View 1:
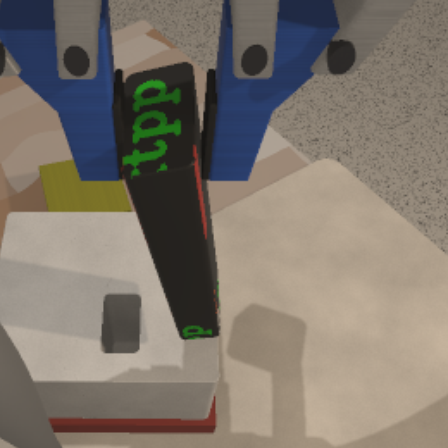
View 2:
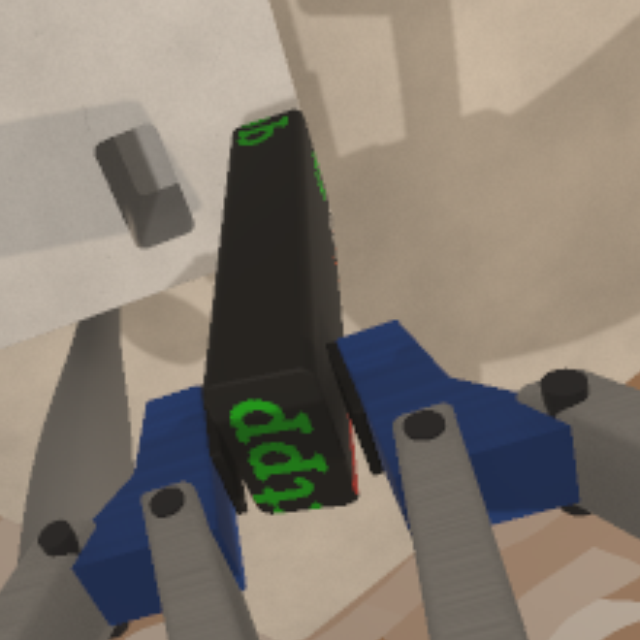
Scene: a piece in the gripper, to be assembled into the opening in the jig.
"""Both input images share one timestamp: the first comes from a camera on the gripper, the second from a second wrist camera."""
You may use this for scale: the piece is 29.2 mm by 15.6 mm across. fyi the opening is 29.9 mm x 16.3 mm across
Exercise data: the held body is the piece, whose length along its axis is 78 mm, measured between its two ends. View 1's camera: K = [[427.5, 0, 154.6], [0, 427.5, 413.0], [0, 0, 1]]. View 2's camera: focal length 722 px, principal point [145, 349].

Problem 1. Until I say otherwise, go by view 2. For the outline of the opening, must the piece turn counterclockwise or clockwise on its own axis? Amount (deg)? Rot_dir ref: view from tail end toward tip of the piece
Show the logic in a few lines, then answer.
Across its tip, its midline runs from [249, 187] to [319, 167]
Matched to the opening, that would run from [249, 187] to [319, 167]
So it's rolled about 0°
=> 0°
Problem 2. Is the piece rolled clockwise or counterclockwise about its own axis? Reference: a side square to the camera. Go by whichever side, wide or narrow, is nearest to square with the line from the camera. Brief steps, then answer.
Across its tip, its midline runs from [249, 187] to [319, 167]
Square to the camera, that would run from [248, 179] to [320, 175]
So it's rolled about 16° counterclockwise
=> Counterclockwise
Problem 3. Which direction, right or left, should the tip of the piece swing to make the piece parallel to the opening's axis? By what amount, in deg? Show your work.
Tip at [283, 177]
50 mm back along its center line: [283, 322]
If it were straight, that would be at [333, 280]
The difference has a component of 55.3 px left
At about 6.17 px/mm, that's 55.3 / 6.17 = 9.0 mm
Its tail end leans asin(9.0 / 50) = 10° that way, so its tip points right
=> 10° left
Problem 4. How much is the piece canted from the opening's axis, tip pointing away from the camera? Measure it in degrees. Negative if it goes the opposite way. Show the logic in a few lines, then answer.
Tip at [283, 177]
50 mm back along its center line: [283, 322]
If it were straight, that would be at [333, 280]
The difference has a component of 34.2 px away from the camera
At about 5.2 px/mm, that's 34.2 / 5.2 = 6.6 mm
Its tail end leans asin(6.6 / 50) = 8° that way, so its tip points towards the camera
=> -8
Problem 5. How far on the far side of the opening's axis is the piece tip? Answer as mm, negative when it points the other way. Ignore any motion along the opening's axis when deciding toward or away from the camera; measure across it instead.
-0.8
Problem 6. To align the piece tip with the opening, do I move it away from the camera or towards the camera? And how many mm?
0.8 mm away
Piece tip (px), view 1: [198, 304]
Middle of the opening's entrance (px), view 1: [121, 322]
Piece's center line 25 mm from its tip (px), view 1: [190, 265]
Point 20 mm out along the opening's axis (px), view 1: [116, 292]
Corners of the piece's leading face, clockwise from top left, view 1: [178, 273], [217, 268], [220, 337], [179, 340]
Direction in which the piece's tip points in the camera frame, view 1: [0.21, 0.27, 0.94]
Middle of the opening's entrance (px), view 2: [145, 189]
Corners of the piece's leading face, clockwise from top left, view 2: [228, 129], [301, 105], [334, 222], [268, 239]
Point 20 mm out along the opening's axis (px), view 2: [145, 220]
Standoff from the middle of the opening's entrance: 17.3 mm
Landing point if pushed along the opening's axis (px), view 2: [272, 153]
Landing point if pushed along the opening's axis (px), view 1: [195, 329]
